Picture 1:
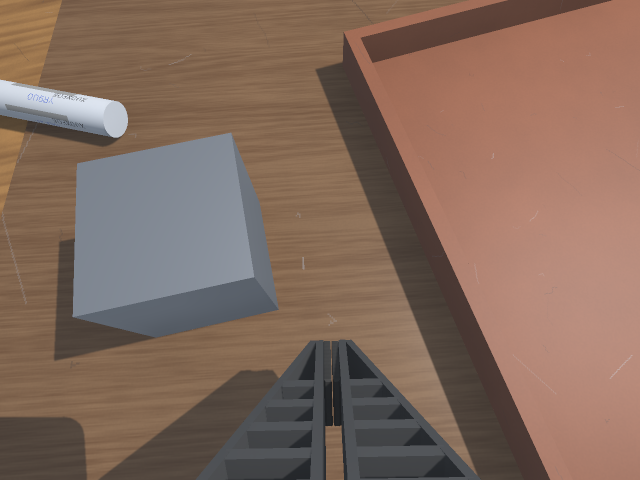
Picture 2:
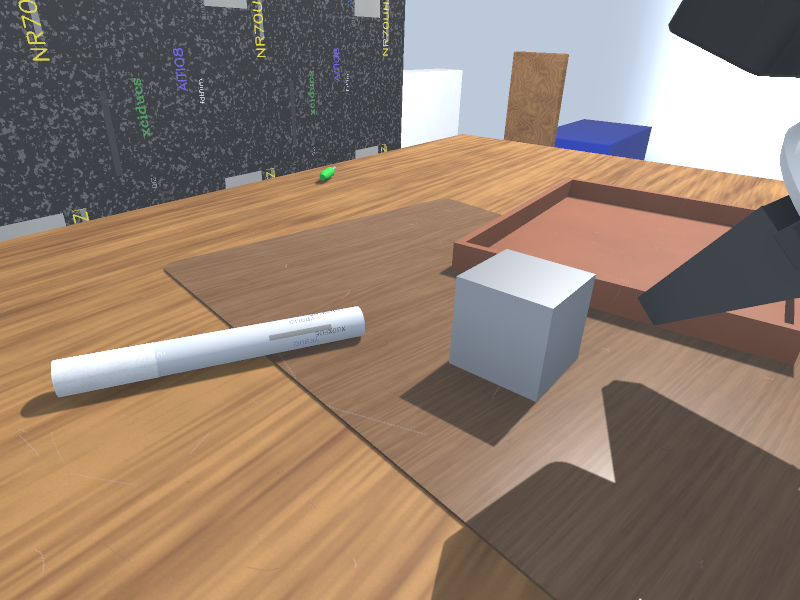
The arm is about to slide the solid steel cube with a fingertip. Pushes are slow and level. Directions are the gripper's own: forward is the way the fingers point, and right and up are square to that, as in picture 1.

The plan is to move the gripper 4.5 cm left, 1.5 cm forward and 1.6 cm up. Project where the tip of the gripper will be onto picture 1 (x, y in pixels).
[180, 290]

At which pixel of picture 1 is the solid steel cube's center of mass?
[189, 245]

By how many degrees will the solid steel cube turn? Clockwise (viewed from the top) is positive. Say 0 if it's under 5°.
11

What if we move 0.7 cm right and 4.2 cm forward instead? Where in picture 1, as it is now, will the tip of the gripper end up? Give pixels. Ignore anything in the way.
[348, 287]

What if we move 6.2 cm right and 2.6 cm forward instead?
[511, 306]
